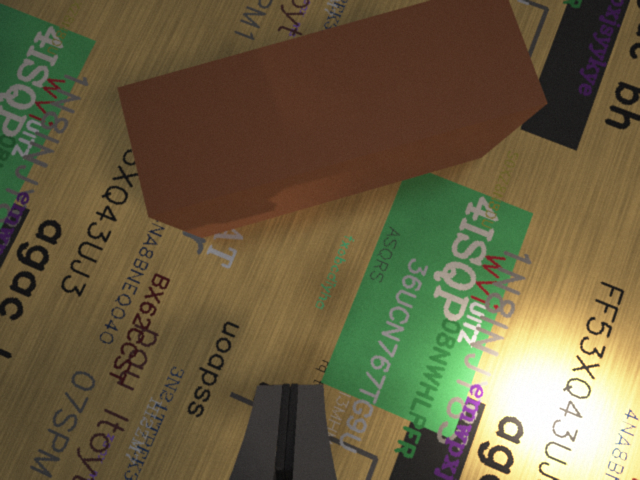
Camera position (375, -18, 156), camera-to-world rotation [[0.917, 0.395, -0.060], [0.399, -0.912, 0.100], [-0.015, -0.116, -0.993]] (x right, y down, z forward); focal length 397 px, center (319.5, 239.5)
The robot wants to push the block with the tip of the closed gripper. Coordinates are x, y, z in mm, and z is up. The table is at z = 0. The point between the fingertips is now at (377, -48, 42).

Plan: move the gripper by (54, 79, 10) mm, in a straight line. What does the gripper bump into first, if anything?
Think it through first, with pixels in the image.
Path of the gripper's tip: (291, 392) to (598, 203)
Height above the table: 42 mm to 52 mm
Nothing is in the way.
Answer: Nothing

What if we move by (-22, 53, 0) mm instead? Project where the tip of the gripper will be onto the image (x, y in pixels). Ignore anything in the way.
(296, 190)

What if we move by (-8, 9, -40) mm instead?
(291, 333)

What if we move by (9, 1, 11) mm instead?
(320, 416)

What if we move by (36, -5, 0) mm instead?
(407, 466)
